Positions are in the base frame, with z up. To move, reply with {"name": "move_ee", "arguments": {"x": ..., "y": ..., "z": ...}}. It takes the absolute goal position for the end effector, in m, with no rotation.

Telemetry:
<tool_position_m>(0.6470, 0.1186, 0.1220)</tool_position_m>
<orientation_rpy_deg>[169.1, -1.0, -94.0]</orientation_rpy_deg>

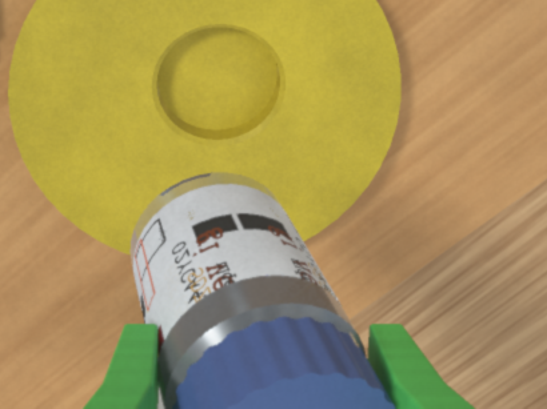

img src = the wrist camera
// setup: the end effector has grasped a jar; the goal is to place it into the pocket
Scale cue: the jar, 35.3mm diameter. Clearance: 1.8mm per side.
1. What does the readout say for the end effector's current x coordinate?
0.6470 m
